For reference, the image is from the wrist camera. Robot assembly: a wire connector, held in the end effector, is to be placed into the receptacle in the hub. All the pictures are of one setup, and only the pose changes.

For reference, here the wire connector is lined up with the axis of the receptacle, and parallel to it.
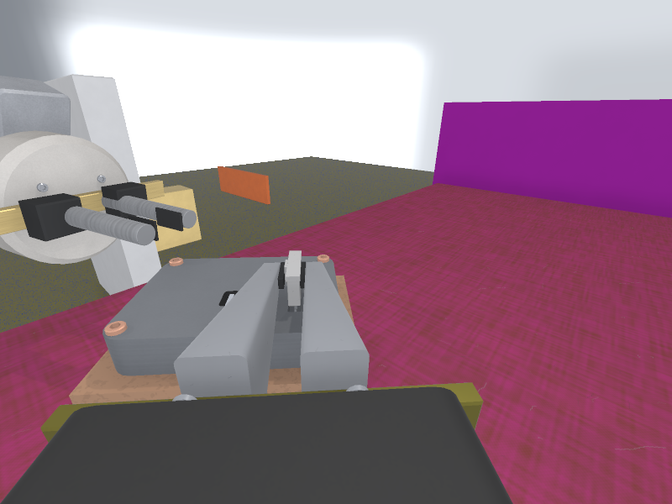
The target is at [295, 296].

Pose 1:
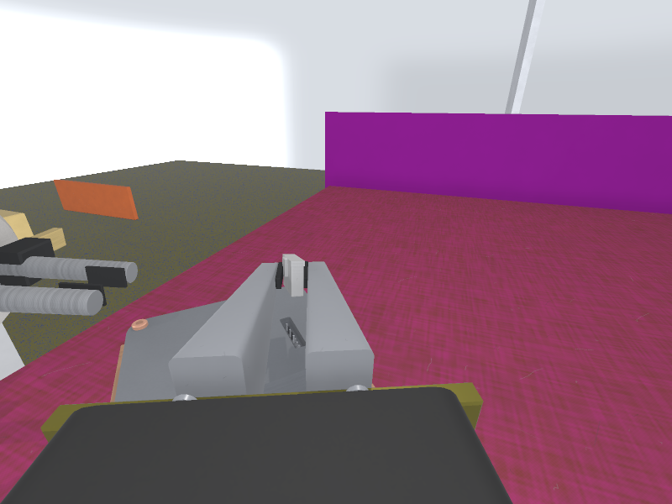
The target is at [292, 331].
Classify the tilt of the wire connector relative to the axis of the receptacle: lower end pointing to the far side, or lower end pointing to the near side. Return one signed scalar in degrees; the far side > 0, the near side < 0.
-18
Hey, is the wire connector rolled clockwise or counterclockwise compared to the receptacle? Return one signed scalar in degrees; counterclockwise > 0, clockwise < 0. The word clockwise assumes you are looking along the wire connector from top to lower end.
-10
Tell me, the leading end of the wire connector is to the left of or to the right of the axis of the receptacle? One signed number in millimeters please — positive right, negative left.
1.1
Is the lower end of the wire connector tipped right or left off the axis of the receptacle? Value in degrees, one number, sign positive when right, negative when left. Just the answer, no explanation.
-3
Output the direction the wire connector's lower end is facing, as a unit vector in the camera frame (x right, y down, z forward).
[-0.02, 0.99, 0.10]

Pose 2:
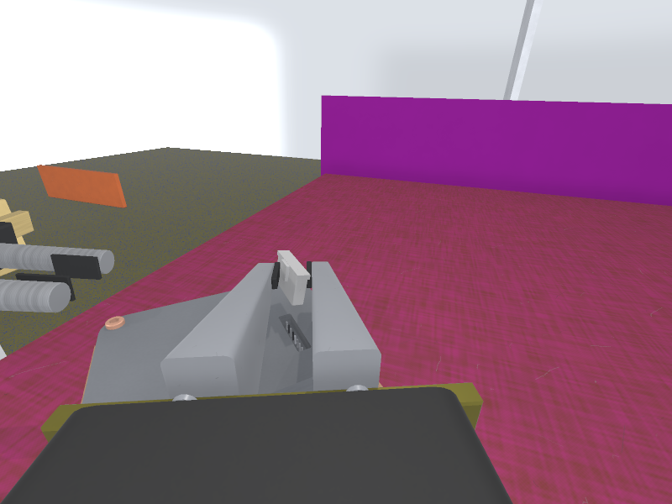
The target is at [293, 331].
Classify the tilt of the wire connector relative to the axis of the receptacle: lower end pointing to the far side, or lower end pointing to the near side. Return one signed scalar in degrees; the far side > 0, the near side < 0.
-4
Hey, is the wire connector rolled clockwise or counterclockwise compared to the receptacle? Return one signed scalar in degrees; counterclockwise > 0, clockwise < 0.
0
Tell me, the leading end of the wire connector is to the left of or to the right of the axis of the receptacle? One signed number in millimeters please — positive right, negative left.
-1.7
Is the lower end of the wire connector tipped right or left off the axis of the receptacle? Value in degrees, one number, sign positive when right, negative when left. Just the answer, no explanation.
-11
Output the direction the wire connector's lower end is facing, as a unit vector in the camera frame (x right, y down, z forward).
[-0.20, 0.92, 0.35]

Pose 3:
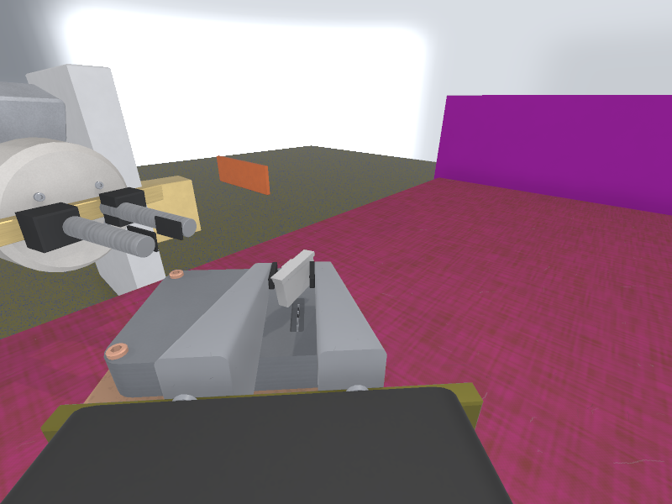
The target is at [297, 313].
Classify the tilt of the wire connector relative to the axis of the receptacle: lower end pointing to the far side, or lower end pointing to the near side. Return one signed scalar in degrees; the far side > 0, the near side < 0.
2
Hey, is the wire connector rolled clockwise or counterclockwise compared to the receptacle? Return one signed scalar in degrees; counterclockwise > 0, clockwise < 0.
-32
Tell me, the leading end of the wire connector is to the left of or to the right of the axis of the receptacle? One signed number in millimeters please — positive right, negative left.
0.8
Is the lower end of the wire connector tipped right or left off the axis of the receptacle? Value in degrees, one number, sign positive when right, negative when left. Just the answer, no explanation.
6
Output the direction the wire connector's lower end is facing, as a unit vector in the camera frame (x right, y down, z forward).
[0.09, 0.88, 0.47]

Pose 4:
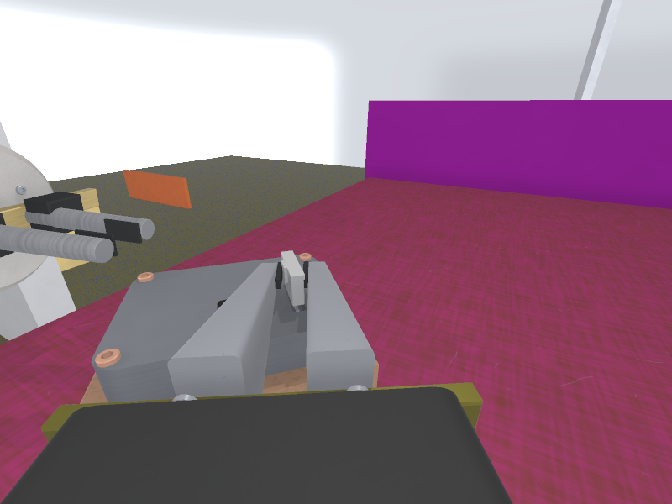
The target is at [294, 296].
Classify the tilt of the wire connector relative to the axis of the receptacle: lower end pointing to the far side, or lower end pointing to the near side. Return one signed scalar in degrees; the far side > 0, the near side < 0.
0
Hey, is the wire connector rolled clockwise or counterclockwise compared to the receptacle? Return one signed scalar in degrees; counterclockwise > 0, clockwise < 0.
0
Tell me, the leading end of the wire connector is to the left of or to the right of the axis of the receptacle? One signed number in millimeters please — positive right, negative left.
-0.3
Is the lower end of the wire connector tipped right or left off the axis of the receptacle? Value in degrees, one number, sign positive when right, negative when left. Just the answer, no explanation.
0
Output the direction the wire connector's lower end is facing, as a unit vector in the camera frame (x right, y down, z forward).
[-0.01, 0.91, 0.41]

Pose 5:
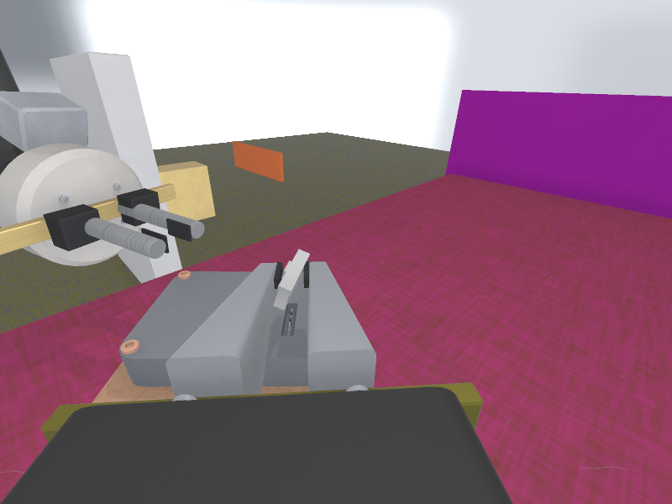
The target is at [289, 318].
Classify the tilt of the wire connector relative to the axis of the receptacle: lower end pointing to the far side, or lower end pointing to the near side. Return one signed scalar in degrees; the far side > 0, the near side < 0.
16
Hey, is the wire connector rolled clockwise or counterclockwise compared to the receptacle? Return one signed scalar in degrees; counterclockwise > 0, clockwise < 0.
-13
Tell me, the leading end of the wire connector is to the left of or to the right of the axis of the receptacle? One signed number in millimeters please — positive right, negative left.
-0.1
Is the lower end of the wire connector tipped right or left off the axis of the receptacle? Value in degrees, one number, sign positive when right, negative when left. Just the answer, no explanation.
-14
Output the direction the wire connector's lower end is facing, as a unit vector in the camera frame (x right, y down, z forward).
[-0.32, 0.71, 0.63]

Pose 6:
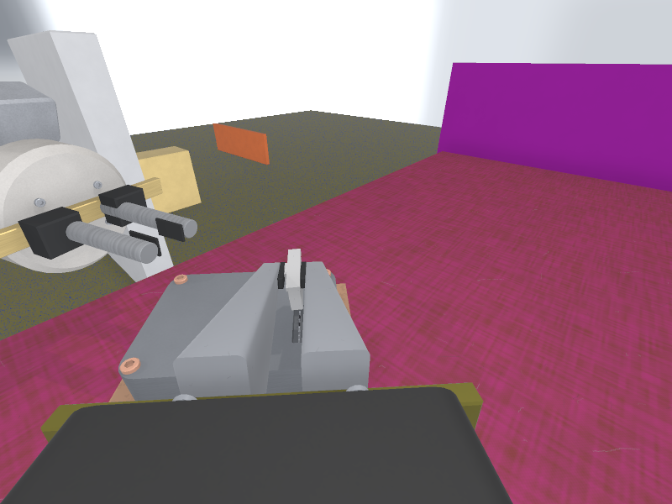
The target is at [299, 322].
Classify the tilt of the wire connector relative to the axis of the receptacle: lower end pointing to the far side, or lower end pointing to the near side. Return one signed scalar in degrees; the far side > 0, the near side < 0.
6
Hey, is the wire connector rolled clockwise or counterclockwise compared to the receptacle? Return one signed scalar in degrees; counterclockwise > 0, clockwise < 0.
0
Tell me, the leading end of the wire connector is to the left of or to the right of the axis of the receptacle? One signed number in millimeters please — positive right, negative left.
0.5
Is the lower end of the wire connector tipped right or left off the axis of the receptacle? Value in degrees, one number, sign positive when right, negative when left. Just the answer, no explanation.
4
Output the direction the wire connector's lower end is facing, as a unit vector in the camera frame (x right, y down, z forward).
[0.05, 0.78, 0.62]

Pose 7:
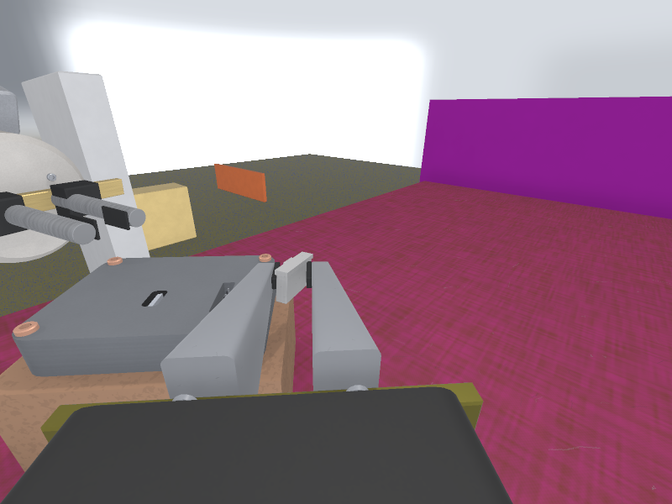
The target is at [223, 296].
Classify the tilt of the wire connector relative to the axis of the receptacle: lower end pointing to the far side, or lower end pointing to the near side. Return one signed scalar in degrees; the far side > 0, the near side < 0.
-3
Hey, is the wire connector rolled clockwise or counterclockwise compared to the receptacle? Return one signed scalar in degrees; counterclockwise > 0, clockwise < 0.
-24
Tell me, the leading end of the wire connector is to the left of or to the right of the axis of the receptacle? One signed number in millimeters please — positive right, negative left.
30.0
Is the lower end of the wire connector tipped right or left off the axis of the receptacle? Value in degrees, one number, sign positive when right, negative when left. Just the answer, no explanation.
-6
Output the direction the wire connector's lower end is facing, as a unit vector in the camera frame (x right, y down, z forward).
[-0.09, 0.94, 0.34]
